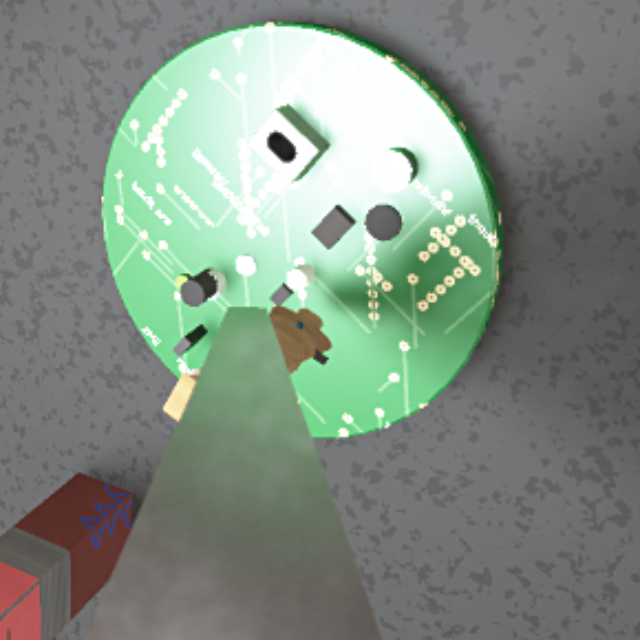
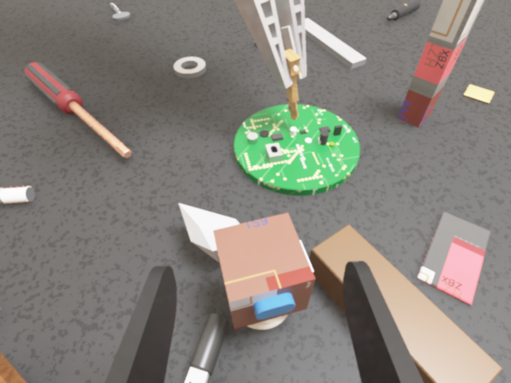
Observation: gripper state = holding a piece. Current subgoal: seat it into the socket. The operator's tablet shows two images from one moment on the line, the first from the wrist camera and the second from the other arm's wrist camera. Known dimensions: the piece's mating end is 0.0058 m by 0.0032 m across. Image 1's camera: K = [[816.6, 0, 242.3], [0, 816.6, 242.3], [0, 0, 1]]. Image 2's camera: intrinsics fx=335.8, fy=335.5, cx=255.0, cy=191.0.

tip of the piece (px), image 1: [310, 318]
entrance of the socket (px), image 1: [281, 147]
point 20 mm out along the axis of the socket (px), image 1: [233, 166]
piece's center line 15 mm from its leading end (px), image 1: [286, 342]
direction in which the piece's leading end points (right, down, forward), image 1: [0.37, -0.21, 0.90]
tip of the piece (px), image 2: [293, 118]
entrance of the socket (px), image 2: [274, 149]
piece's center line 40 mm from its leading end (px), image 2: [291, 68]
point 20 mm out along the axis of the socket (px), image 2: [275, 125]
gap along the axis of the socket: 1.4 mm
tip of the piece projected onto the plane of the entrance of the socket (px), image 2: [293, 119]
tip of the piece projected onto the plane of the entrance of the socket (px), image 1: [313, 316]
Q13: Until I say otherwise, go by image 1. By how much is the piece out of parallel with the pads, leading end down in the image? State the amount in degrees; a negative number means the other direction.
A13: +7.6
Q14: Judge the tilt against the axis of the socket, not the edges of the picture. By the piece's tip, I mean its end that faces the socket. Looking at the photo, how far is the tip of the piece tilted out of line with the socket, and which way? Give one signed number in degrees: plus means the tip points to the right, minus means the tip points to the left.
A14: -4.7°
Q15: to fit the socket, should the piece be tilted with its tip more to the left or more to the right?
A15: right
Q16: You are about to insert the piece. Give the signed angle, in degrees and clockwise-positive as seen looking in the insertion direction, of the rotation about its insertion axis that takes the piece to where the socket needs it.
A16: +11.5°
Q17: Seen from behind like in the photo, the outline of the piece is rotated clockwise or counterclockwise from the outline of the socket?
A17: counterclockwise
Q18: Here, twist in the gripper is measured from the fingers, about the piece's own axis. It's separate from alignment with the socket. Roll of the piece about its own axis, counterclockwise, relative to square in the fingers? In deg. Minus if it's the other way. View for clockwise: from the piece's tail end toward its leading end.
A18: -24.2
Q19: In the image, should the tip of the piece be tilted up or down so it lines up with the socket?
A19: up
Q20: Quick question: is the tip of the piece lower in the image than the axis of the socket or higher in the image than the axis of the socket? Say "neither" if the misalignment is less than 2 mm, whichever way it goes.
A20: lower
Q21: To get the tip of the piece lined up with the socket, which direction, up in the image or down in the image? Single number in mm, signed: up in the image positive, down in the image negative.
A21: +33.6
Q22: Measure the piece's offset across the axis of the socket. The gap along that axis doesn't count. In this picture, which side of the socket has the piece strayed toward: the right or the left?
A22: It has strayed toward the right.
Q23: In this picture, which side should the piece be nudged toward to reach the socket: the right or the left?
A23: It should be nudged toward the left.
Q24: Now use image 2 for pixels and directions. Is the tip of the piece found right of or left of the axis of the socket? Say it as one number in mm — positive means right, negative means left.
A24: +11.9
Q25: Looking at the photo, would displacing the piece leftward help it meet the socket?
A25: Yes
